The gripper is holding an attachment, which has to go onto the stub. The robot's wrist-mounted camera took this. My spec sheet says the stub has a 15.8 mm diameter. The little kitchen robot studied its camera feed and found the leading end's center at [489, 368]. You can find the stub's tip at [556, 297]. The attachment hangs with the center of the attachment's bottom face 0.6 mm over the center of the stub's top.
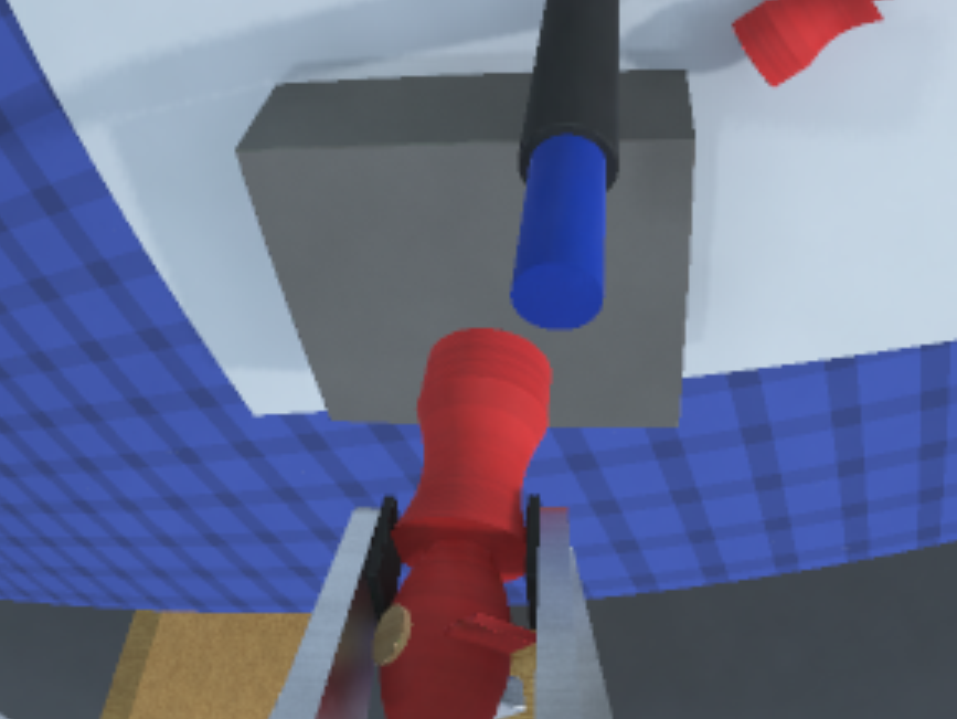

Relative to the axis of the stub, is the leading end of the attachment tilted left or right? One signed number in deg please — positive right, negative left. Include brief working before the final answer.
Leading end at [489, 368]
50 mm back along its center line: [451, 619]
If it were straight, that would be at [453, 614]
The difference has a component of 2.6 px left
At about 6.67 px/mm, that's 2.6 / 6.67 = 0.4 mm
Its rear end leans asin(0.4 / 50) = 0° that way
Answer: 0
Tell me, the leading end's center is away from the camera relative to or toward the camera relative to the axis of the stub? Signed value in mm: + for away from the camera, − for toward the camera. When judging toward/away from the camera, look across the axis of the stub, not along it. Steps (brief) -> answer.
Leading end at [489, 368], stub at [556, 297]
Gap along the axis ≈ 0.6 mm
Pushed straight on, it lands at [489, 366]
Its miss has a component of 76.0 px away from the camera
Scale that way ≈ 3.88 px/mm
Offset = 76.0 / 3.88 = 19.6 mm
Answer: 19.6
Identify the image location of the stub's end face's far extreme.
[551, 329]
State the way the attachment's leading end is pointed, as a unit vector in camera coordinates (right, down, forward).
[0.06, -0.67, 0.74]
